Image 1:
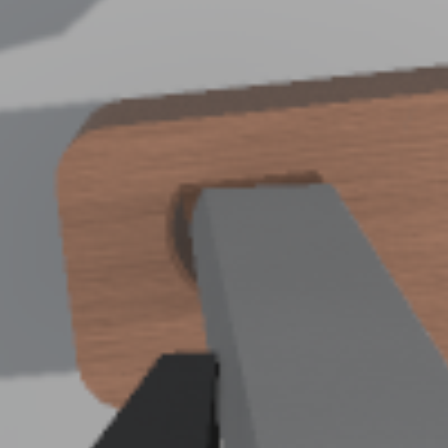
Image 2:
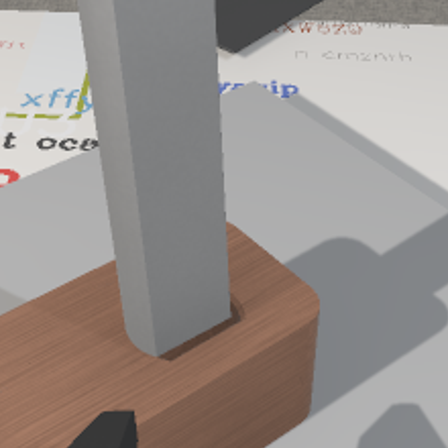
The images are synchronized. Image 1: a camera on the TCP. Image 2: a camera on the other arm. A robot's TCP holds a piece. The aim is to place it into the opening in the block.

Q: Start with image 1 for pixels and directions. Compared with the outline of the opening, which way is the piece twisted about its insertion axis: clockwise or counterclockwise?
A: It's twisted clockwise.

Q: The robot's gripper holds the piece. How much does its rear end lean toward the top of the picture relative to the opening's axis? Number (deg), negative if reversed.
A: 0

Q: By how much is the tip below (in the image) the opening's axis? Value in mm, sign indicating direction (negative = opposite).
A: -0.2
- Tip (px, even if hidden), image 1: (268, 229)
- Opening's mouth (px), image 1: (252, 229)
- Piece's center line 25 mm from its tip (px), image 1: (287, 278)
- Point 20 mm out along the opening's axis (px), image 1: (251, 269)
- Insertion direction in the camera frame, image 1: [0.04, -0.04, 1.00]
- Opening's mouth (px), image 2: (187, 319)
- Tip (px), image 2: (178, 321)
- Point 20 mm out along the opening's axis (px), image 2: (185, 222)
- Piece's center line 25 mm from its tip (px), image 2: (166, 201)
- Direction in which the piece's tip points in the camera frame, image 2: [0.01, 0.77, 0.64]
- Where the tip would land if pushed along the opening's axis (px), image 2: (178, 324)
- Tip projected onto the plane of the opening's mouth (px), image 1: (268, 228)

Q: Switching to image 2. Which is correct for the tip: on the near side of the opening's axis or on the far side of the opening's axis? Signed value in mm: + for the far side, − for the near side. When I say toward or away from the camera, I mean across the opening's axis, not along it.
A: -1.0

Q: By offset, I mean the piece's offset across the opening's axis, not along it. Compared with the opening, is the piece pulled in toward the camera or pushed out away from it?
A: Pulled in

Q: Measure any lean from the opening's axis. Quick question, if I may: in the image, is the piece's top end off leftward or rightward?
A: It is off 3° leftward.

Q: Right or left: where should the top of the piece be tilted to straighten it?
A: right

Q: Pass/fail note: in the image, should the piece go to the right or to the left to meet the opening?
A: To the right

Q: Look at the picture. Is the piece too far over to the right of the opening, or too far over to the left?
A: left
